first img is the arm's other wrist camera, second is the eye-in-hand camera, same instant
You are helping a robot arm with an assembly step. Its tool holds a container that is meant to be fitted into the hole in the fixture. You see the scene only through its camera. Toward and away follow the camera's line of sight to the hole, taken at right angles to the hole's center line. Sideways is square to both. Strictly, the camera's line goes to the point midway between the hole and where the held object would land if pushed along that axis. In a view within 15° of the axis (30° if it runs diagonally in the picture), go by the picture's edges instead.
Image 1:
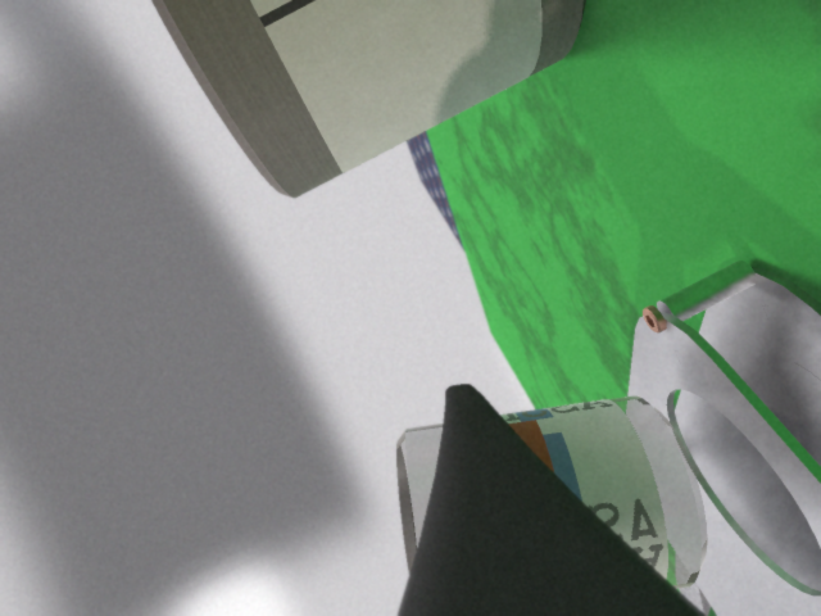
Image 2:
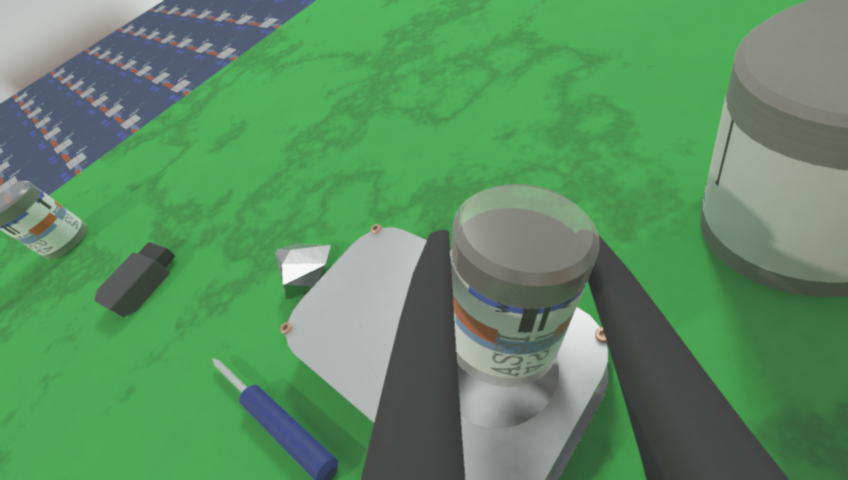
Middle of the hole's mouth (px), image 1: (735, 485)
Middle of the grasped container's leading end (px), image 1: (663, 485)
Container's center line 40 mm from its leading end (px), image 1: (455, 514)
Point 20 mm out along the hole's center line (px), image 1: (637, 534)
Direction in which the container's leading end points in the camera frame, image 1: [0.99, -0.15, -0.02]
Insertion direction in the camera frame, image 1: [0.89, -0.46, -0.02]
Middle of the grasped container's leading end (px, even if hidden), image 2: (500, 338)
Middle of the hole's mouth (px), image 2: (497, 366)
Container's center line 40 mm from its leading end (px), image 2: (520, 250)
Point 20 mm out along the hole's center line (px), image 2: (484, 338)
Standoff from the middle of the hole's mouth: 11 mm
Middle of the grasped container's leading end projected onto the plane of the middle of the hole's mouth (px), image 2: (506, 353)
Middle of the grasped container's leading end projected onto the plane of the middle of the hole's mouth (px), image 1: (715, 459)

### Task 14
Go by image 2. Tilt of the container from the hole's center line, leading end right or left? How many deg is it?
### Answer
Left, 19°

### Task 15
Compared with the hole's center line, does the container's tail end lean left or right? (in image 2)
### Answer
Right

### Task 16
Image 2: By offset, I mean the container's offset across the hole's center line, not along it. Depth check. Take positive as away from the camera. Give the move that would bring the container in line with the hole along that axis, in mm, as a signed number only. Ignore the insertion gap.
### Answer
-3

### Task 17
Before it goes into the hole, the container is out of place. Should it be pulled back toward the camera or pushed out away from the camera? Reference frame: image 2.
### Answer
Pulled back

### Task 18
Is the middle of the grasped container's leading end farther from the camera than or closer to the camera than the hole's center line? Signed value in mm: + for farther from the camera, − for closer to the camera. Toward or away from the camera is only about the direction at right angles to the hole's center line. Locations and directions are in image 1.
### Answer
0

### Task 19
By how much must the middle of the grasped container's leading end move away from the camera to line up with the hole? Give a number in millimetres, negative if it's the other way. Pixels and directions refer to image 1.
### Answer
0
